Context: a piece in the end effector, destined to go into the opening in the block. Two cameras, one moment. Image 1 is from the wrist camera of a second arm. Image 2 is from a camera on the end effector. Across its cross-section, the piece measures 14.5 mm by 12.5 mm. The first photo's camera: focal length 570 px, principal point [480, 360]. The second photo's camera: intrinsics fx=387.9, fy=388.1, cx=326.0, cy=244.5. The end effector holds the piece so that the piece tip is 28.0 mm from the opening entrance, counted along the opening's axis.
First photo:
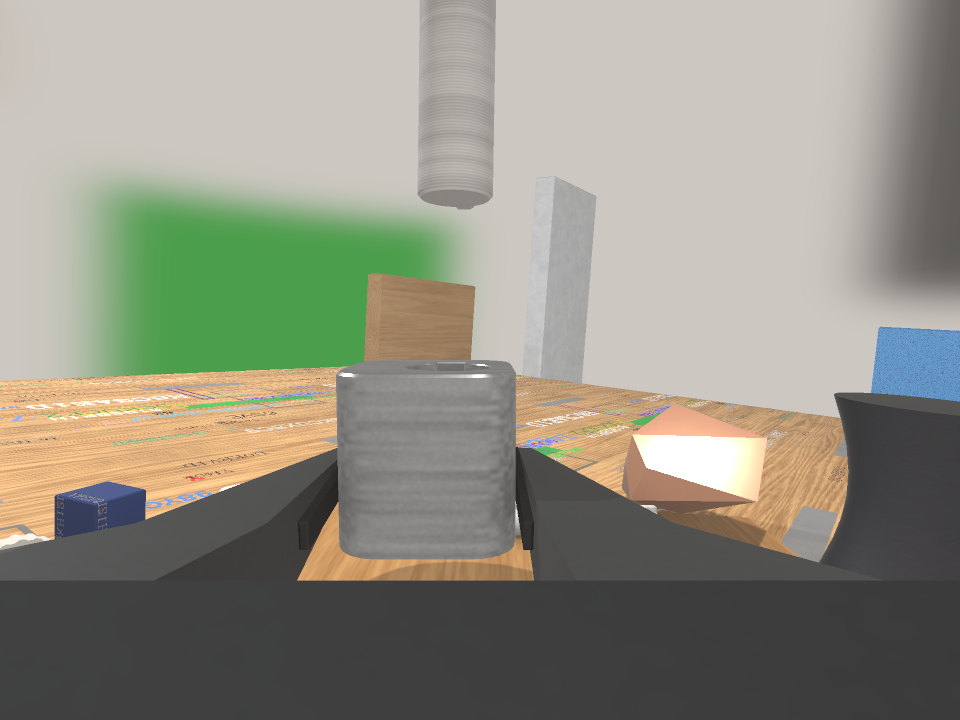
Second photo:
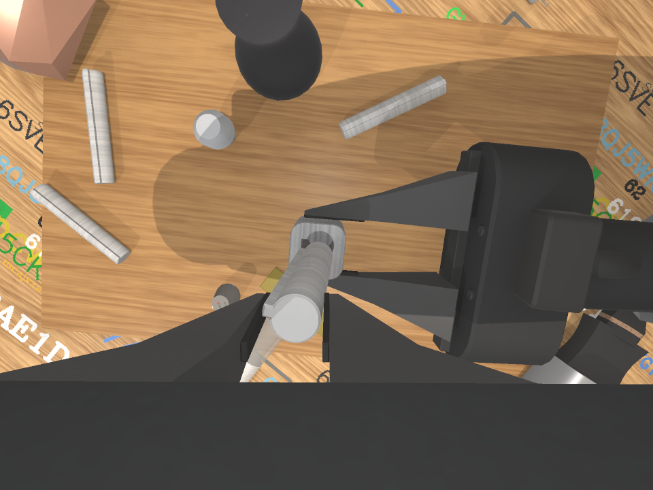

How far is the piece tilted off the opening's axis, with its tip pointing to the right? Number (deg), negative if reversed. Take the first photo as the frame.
-1

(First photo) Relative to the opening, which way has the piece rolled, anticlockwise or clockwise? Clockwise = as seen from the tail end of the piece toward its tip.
Clockwise

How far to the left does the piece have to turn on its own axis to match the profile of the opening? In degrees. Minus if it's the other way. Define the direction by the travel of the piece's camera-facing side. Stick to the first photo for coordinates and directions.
-10

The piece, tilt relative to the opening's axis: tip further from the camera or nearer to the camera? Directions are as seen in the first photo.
Nearer

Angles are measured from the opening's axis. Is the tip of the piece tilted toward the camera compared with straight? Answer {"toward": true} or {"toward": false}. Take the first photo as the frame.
{"toward": true}
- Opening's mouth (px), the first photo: [448, 366]
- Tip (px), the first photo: [455, 198]
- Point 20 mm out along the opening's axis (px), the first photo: [447, 247]
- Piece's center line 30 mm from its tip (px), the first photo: [457, 14]
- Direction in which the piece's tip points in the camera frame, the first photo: [-0.02, 1.00, 0.03]
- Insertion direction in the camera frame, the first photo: [0.00, 1.00, 0.08]
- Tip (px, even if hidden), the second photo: [318, 255]
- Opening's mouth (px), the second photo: [319, 245]
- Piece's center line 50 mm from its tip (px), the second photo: [305, 290]
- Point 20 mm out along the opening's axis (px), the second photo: [318, 254]
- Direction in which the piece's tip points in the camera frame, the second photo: [0.05, -0.18, 0.98]
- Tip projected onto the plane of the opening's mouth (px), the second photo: [319, 243]
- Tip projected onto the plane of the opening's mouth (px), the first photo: [455, 366]
